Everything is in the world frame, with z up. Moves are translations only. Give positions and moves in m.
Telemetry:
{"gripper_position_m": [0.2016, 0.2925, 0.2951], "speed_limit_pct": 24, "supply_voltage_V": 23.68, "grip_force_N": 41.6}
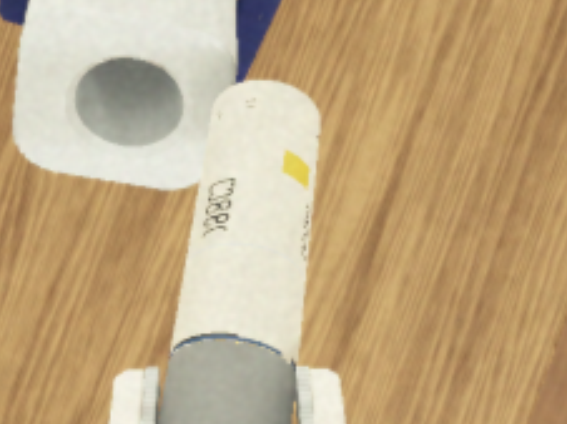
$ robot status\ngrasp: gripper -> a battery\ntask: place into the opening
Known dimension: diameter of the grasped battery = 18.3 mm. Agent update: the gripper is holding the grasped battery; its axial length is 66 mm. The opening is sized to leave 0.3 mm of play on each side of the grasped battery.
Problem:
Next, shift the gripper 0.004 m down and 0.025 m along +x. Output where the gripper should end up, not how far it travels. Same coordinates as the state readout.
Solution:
[0.2266, 0.2925, 0.2911]
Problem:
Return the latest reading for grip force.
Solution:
41.6 N
